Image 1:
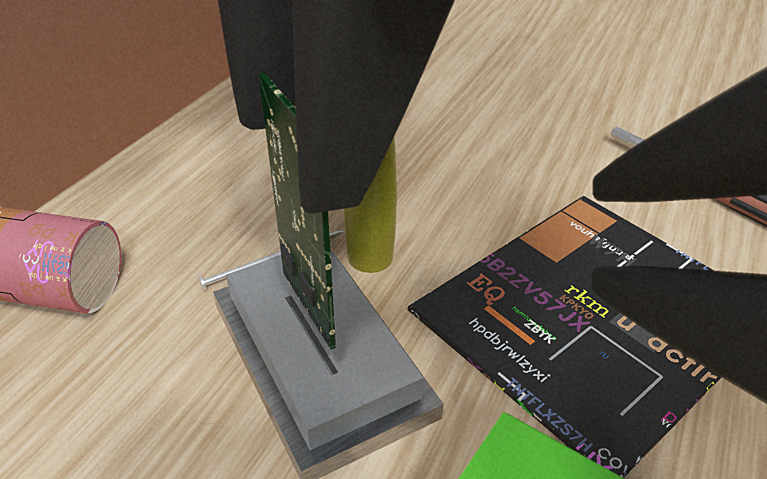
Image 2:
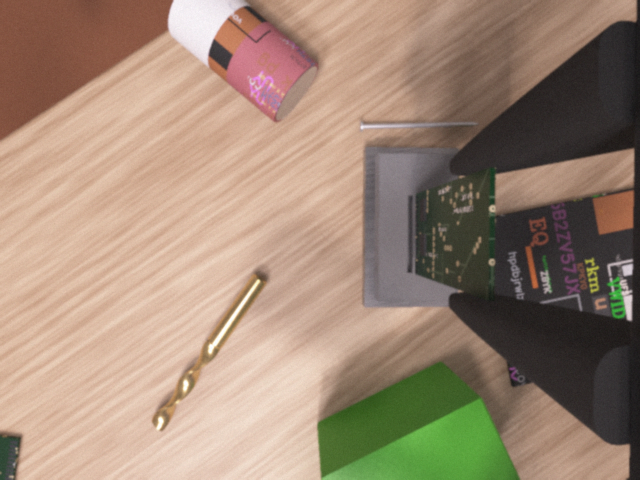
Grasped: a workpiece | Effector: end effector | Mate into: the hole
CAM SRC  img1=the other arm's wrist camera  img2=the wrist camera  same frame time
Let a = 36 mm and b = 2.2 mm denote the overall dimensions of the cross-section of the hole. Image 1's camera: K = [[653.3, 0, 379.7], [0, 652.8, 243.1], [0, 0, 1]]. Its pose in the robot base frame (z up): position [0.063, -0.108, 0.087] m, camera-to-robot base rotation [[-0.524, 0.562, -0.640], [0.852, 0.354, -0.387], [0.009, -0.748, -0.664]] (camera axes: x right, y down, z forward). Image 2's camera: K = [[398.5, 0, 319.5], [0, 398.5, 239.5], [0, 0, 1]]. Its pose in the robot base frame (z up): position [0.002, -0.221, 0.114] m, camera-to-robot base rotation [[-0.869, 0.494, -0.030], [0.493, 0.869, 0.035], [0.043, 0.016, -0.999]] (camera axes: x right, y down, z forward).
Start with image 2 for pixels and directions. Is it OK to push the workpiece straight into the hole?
Yes. It's lined up and straight, so slide it straight in.
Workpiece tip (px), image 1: (308, 308)
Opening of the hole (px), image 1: (310, 332)
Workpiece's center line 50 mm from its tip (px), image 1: (295, 174)
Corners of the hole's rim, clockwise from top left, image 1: (284, 296), (291, 294), (338, 371), (331, 374)
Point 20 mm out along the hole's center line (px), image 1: (305, 287)
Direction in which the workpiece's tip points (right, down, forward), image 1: [-0.01, 0.75, 0.66]
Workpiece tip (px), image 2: (417, 234)
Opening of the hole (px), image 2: (410, 234)
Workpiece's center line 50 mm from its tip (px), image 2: (462, 234)
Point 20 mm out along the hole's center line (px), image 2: (423, 234)
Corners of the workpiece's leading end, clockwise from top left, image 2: (415, 193), (419, 193), (418, 274), (415, 274)
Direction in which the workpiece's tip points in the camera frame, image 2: [-0.04, -0.02, 1.00]
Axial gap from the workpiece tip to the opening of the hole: 10.8 mm
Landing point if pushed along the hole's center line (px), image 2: (410, 234)
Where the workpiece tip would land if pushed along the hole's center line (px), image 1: (310, 332)
